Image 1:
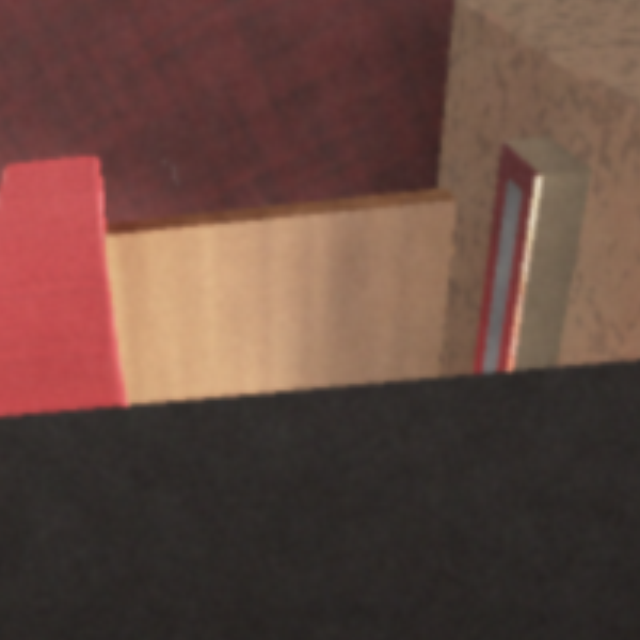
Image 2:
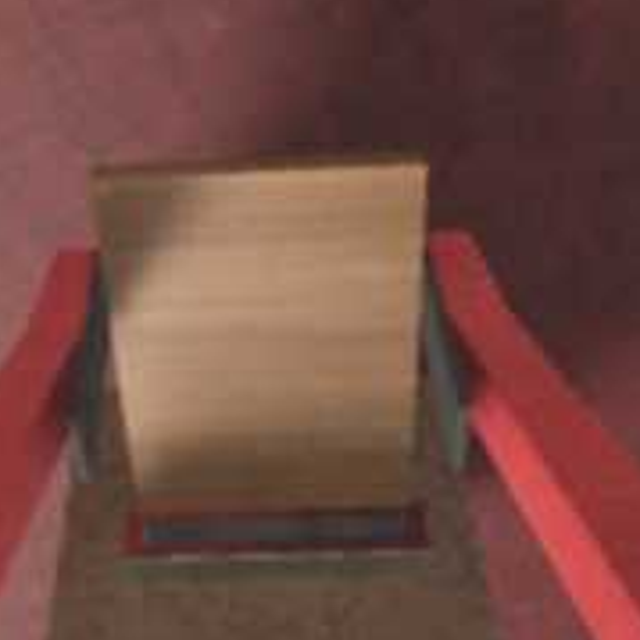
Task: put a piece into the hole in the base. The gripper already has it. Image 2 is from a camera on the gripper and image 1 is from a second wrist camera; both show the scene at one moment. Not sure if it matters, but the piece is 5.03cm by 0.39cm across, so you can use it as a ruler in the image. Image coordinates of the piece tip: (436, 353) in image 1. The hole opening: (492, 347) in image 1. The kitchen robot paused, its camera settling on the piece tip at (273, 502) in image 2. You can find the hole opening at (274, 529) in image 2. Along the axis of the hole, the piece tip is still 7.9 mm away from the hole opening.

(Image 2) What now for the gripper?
It's lined up and straight, so push it straight in.
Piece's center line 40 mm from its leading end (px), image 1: (160, 378)
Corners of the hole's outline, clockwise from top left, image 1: (508, 178), (521, 191), (479, 491), (469, 472)
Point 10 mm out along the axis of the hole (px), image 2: (273, 494)
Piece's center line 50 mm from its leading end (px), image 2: (262, 299)
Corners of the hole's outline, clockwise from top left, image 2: (144, 523), (406, 515), (409, 534), (142, 542)
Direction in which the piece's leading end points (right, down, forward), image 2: [0.07, 0.85, 0.53]
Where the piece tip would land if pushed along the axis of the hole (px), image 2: (274, 529)
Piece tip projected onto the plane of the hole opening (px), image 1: (492, 348)
